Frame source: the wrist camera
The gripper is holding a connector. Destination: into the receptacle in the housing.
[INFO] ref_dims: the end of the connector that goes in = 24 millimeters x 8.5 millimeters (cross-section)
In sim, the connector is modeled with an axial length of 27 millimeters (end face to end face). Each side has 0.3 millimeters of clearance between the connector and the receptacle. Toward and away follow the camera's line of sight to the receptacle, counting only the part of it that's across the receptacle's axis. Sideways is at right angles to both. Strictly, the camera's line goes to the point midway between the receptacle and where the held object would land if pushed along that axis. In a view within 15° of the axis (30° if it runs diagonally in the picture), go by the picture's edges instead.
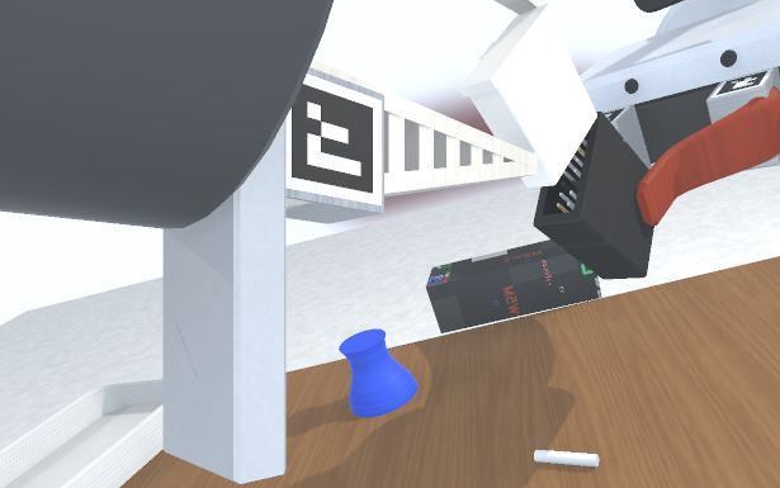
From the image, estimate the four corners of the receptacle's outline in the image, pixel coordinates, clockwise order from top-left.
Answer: (560, 128), (591, 120), (573, 211), (541, 215)

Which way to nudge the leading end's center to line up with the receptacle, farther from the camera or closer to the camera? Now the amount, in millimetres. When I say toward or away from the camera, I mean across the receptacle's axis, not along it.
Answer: Farther, 3.3 mm

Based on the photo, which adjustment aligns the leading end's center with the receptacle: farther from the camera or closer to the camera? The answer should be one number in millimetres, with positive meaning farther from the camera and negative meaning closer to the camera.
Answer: +3.3

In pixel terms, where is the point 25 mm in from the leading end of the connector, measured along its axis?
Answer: (509, 53)

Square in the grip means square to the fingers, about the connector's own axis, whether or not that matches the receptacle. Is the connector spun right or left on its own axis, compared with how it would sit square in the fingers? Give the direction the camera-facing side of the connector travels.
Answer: Left

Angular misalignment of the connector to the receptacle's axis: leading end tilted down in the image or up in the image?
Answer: Down

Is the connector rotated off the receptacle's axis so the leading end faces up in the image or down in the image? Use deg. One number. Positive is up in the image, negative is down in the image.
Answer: -14

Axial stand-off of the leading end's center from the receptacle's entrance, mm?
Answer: 7.4 mm

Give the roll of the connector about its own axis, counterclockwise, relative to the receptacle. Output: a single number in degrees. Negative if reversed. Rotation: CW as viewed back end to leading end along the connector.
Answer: -5

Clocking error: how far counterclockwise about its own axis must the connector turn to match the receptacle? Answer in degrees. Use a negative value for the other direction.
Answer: +5

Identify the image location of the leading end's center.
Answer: (563, 151)

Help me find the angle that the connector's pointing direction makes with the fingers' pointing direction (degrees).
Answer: 37°

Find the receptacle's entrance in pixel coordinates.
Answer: (566, 168)

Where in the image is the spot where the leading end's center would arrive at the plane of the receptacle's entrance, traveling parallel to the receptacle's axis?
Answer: (579, 168)

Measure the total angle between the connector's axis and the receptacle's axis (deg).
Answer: 19°
